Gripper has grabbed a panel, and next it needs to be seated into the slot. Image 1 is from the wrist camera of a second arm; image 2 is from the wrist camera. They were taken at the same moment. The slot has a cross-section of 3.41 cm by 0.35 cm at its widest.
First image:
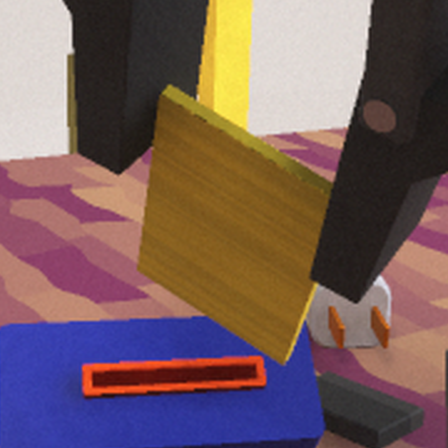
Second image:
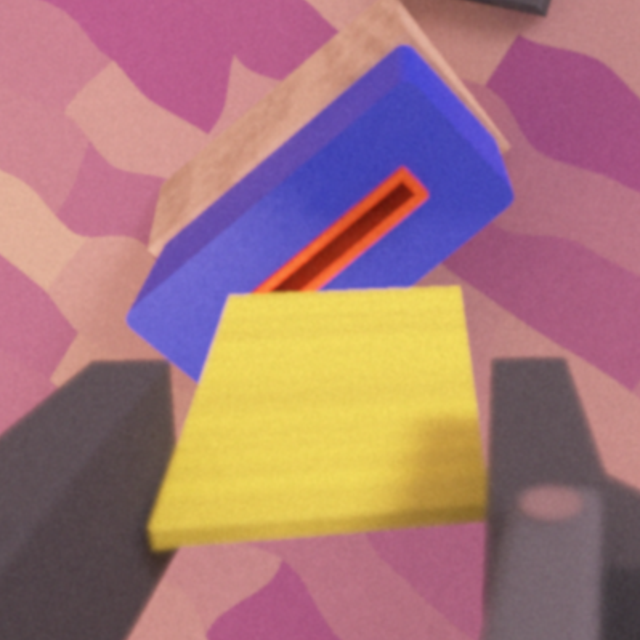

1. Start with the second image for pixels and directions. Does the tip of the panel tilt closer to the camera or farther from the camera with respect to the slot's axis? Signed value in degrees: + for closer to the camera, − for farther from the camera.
0
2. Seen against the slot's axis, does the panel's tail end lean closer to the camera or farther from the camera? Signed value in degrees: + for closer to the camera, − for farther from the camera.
0
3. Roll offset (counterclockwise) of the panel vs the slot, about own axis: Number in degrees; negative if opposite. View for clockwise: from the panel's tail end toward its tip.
-41
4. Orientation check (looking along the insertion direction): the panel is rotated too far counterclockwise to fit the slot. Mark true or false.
False
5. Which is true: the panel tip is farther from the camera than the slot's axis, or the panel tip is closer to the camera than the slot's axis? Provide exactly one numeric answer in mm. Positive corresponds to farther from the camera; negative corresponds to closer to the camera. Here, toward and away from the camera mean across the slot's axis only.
-3.4
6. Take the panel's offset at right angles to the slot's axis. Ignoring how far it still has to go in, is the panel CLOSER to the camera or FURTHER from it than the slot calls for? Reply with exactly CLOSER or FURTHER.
CLOSER
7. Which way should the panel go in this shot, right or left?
It should go left.
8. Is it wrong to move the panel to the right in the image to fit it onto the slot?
Yes
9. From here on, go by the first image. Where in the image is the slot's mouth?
[175, 374]
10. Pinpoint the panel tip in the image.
[212, 313]
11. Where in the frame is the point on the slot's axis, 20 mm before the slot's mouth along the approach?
[186, 326]
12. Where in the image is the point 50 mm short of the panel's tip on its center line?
[253, 148]
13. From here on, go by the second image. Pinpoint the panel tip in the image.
[347, 298]
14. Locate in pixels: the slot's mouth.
[334, 251]
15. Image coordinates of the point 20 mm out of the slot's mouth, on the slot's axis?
[327, 303]
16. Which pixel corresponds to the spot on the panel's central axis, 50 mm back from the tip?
[326, 516]
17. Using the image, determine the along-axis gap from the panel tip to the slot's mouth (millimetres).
24.6 mm
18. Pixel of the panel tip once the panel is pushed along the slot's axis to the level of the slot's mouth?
[352, 234]
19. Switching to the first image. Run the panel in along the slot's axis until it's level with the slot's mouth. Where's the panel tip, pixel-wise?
[196, 373]
